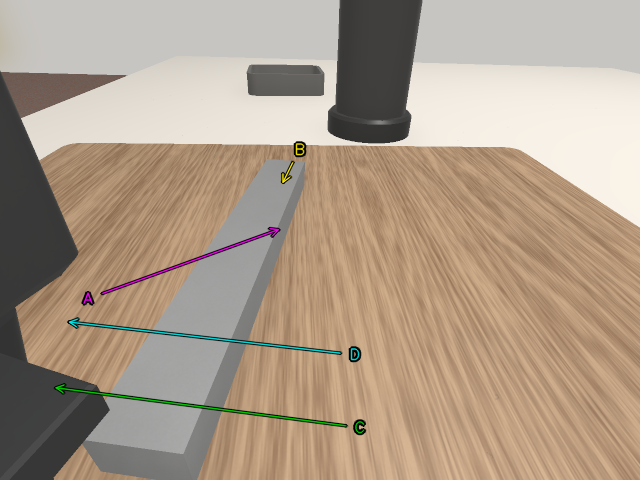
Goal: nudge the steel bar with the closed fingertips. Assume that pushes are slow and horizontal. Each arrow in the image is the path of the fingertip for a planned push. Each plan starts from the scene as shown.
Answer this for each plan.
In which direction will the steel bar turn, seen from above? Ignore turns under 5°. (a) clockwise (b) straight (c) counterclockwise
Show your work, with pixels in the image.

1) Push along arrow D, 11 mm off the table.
Center of mass: [247, 249]
Path: [340, 353] to [69, 322]
Looking along the push, its line passes 59 mm left of the center of mass.
Pushing on the left turns it clockwise.
Answer: a

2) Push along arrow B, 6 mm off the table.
Center of mass: [247, 249]
Path: [292, 162] to [283, 182]
The line of the push goes through the center of mass.
That leaves almost no lever to turn it.
Answer: b
